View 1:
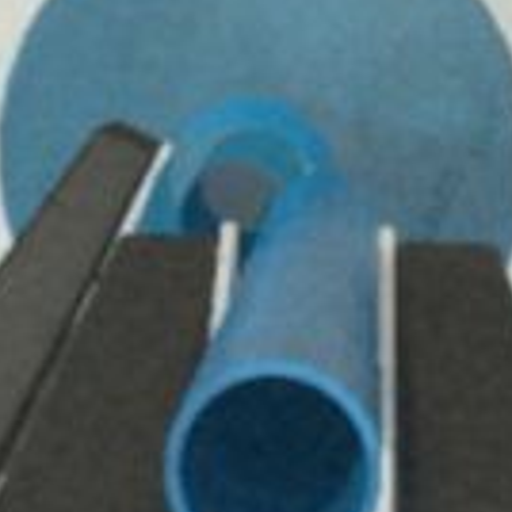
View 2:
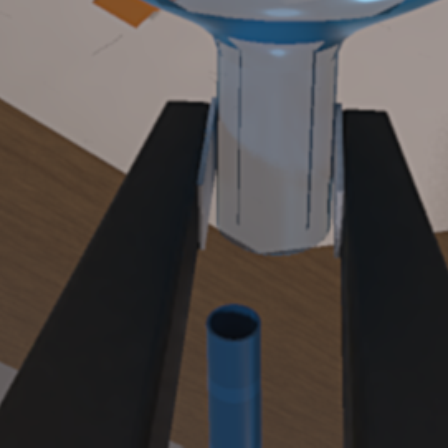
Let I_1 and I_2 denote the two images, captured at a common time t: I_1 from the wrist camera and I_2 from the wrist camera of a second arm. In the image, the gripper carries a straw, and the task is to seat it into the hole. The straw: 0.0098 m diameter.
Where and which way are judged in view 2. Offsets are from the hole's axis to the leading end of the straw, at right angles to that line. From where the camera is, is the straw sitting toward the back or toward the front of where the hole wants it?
back
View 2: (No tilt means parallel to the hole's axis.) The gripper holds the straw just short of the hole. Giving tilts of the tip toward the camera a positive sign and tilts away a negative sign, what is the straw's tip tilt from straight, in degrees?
+2°
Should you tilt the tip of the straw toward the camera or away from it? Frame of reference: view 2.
away
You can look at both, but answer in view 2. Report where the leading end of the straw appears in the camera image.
[233, 322]
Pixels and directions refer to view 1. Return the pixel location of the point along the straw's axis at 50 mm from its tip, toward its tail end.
[306, 307]
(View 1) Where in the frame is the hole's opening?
[237, 219]
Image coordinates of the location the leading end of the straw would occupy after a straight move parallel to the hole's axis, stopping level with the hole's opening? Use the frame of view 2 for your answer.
[235, 197]
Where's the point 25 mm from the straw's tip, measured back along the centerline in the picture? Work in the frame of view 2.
[235, 431]
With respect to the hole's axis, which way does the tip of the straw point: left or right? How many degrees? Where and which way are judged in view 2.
left, 1°
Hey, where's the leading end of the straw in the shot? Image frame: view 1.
[322, 227]
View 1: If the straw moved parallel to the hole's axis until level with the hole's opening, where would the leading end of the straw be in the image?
[328, 189]
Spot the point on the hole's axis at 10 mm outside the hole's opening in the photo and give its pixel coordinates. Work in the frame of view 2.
[271, 274]
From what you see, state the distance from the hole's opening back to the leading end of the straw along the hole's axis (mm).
25 mm
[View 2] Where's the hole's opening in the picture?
[273, 222]
